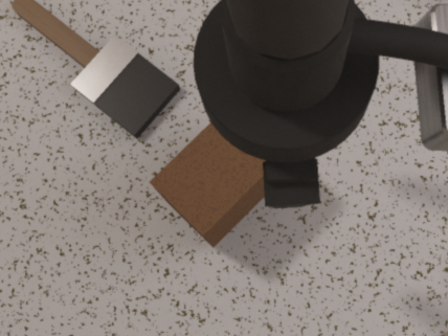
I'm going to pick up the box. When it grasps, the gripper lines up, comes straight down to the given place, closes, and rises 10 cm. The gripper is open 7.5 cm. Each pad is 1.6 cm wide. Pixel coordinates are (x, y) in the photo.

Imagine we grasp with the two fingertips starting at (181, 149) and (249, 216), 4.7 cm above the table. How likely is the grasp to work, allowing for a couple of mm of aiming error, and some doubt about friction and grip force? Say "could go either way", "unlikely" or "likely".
likely
